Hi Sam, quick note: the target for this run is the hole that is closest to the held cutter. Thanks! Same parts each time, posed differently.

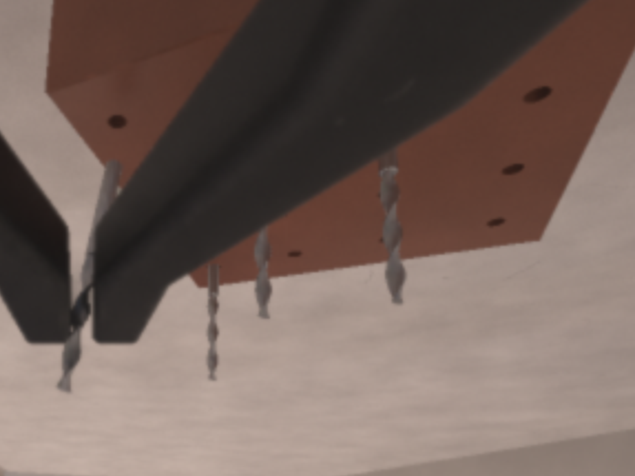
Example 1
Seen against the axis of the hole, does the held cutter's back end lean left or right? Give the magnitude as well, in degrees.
left, 8 degrees
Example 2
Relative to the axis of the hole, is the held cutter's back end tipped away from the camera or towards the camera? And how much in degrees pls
towards, 4 degrees
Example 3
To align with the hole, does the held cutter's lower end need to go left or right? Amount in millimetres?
right, 0.1 mm
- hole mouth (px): (117, 122)

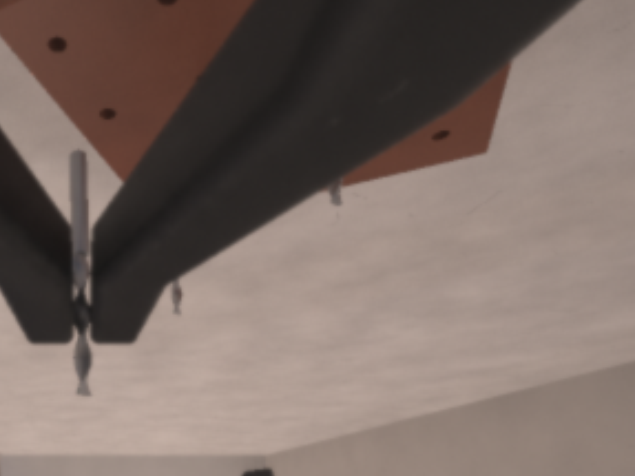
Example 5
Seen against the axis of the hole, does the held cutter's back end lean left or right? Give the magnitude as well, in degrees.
right, 1 degree
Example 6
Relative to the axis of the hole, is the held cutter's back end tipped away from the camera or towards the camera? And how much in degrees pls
towards, 1 degree
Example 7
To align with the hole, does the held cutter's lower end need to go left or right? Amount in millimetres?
left, 4.4 mm
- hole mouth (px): (57, 44)

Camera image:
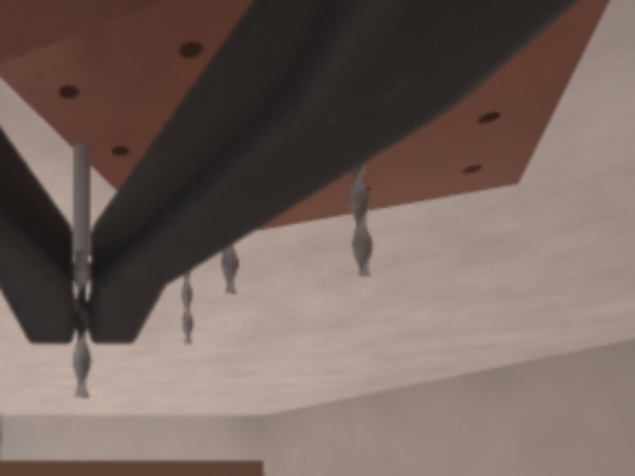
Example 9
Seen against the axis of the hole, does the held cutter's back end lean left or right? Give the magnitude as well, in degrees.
0 degrees
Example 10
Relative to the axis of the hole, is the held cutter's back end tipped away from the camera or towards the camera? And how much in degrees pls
0 degrees
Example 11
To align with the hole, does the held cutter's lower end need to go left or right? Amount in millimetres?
left, 2.6 mm
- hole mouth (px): (68, 92)

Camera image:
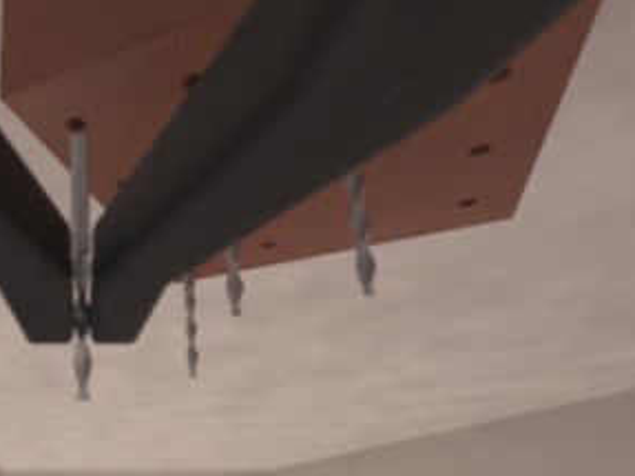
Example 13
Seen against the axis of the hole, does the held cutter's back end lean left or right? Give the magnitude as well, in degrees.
right, 1 degree
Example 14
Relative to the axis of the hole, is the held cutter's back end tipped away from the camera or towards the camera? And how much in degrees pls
away, 15 degrees
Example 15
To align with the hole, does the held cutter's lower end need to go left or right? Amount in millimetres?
left, 0.7 mm
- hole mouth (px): (75, 124)
